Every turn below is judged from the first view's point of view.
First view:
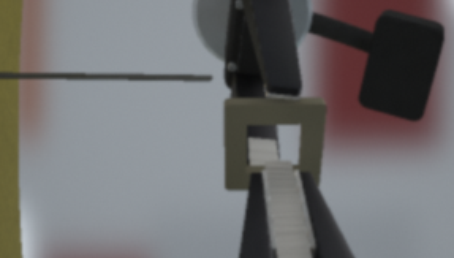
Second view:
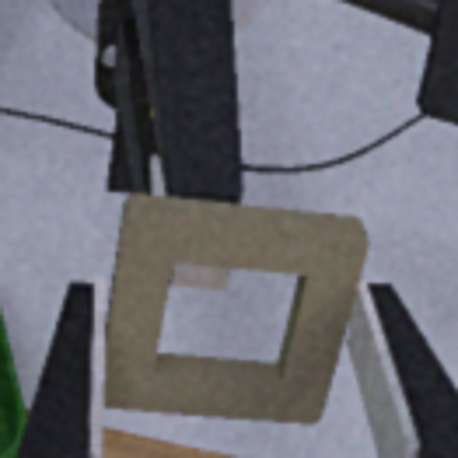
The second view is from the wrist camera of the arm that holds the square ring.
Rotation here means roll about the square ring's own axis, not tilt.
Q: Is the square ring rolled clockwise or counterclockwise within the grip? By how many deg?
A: counterclockwise, 6.4°
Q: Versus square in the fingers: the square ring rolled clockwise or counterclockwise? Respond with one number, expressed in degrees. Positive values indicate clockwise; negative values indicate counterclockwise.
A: -6.4
